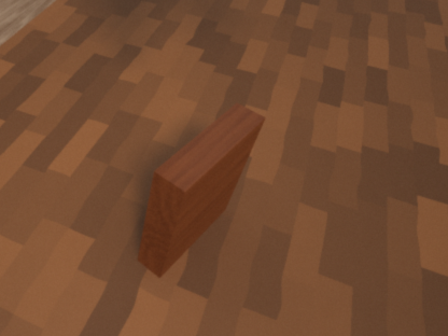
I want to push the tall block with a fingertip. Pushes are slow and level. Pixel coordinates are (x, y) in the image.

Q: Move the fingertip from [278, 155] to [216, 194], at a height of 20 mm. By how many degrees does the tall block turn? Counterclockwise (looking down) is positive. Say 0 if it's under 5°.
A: 0
